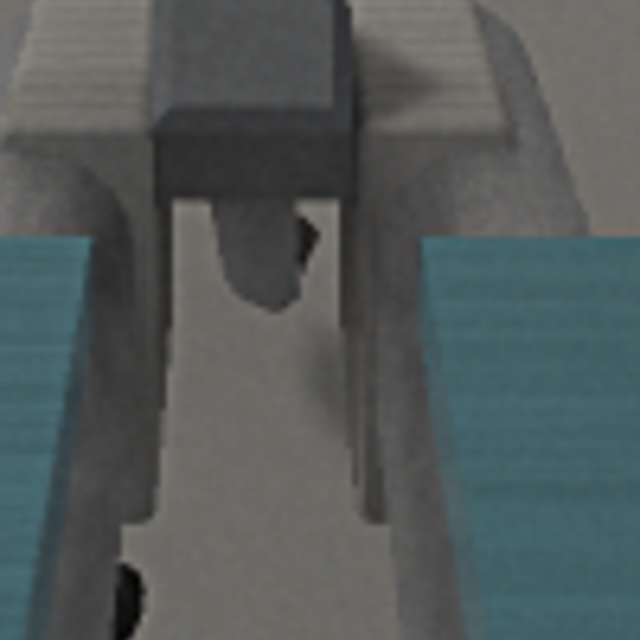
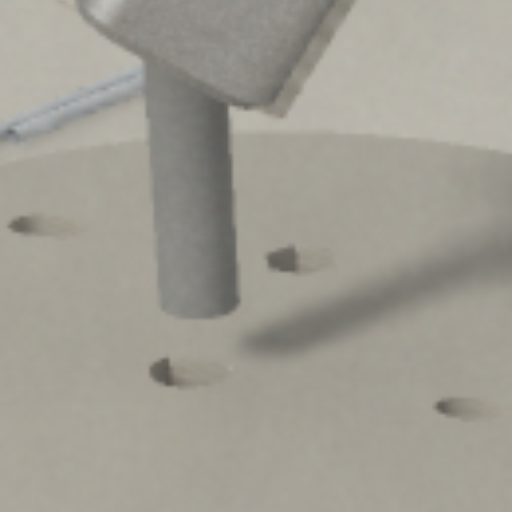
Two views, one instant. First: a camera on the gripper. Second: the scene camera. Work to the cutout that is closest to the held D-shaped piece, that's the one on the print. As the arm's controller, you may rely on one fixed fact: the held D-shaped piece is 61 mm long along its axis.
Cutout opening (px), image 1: (276, 258)
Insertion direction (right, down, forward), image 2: [-0.04, 0.86, 0.51]
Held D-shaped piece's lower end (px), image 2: (199, 303)
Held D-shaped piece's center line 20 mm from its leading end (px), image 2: (187, 101)
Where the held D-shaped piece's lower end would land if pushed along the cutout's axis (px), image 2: (204, 371)
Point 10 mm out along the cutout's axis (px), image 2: (183, 272)
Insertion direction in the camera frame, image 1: [0.00, 0.41, 0.91]
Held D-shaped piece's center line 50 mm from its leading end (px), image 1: (255, 83)
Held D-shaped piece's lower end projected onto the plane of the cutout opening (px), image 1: (269, 275)
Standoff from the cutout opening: 7.1 mm
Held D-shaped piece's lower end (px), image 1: (270, 257)
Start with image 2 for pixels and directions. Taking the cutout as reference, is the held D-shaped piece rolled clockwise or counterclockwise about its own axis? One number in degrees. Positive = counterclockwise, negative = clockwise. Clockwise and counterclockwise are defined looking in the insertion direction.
25.5
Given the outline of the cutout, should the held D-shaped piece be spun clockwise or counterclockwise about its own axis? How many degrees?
Clockwise, 25.5°
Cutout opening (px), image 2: (190, 370)
